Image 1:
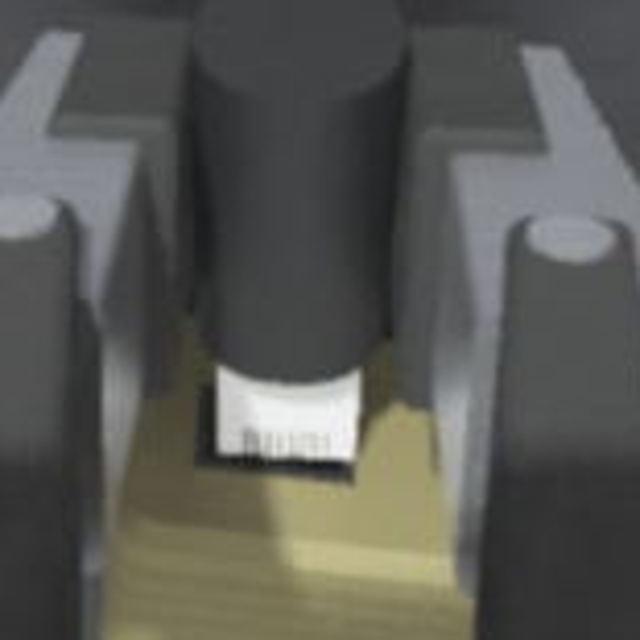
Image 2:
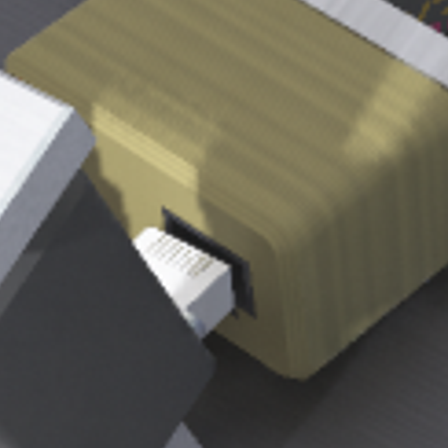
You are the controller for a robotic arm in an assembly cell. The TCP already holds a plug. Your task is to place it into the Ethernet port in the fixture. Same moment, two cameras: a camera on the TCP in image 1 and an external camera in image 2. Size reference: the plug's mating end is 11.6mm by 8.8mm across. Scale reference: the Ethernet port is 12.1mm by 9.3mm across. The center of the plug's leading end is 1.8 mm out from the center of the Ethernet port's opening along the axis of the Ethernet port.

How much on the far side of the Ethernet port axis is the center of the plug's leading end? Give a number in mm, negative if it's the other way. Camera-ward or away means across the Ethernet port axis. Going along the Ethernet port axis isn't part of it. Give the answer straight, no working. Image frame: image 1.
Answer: -0.3
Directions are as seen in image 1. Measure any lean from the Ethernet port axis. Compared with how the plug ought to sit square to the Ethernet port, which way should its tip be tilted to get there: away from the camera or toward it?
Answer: Toward it
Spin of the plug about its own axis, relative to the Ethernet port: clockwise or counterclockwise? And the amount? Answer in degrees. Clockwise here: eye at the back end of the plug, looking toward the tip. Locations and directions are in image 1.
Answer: 0 degrees
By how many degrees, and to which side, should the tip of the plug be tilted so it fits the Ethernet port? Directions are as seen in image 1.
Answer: 7° to the left
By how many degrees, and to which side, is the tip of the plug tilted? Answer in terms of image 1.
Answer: 7° to the right
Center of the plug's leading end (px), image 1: [286, 425]
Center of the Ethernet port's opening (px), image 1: [276, 433]
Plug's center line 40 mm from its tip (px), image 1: [297, 98]
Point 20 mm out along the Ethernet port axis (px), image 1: [310, 285]
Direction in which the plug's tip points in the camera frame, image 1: [0.03, 0.69, 0.72]
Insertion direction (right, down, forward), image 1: [-0.09, 0.71, 0.70]
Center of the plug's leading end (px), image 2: [193, 265]
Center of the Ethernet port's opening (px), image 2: [209, 262]
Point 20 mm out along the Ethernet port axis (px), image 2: [84, 359]
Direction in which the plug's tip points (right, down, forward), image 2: [0.56, -0.65, 0.51]
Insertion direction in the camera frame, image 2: [0.66, -0.61, 0.44]
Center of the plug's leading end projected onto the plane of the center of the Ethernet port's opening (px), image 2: [204, 257]
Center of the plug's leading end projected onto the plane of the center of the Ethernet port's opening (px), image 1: [284, 437]
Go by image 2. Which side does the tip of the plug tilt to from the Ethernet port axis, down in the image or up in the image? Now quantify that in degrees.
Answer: Up, 4 degrees
